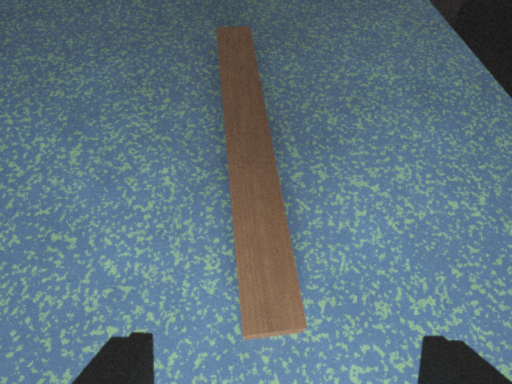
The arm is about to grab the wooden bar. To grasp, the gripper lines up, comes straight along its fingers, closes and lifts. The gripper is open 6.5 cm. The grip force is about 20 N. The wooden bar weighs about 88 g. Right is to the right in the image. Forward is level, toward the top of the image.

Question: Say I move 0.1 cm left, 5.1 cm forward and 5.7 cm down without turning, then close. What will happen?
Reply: The fingers miss it, and close on air.

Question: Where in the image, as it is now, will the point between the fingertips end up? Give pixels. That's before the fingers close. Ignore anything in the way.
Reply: (267, 248)

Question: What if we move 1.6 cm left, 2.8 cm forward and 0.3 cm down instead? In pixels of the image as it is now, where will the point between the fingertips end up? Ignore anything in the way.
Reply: (229, 255)

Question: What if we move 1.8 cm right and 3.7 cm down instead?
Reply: (325, 364)
